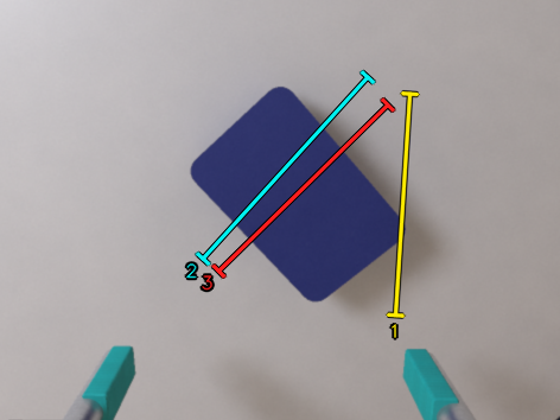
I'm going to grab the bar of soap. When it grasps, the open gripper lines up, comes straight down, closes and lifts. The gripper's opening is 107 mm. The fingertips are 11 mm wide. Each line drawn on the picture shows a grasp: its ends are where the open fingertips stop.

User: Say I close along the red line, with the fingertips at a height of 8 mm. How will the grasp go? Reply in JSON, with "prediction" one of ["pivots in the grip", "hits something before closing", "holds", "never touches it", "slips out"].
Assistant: {"prediction": "holds"}
